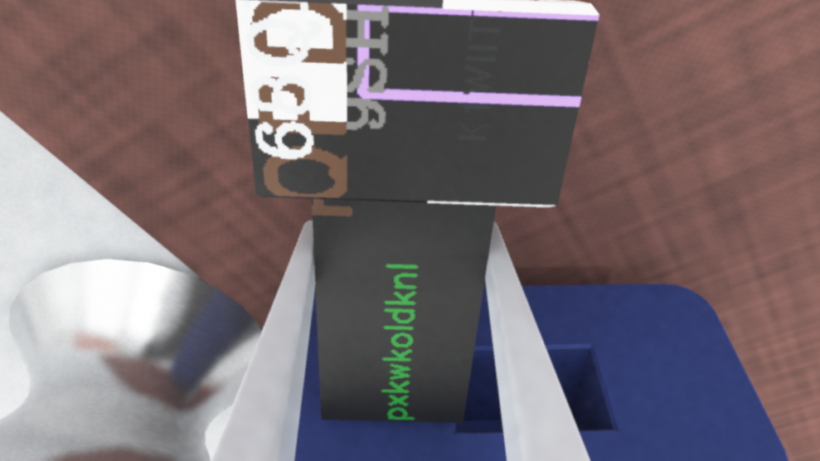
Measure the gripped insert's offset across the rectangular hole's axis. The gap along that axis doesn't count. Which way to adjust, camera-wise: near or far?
Far.

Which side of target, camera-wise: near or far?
Near.

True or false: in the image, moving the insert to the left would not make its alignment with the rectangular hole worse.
False

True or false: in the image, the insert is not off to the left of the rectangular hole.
False

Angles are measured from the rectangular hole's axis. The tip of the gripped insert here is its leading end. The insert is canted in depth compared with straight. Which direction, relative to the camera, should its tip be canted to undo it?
Away from the camera

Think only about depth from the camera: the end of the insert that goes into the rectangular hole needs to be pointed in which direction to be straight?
Away from the camera
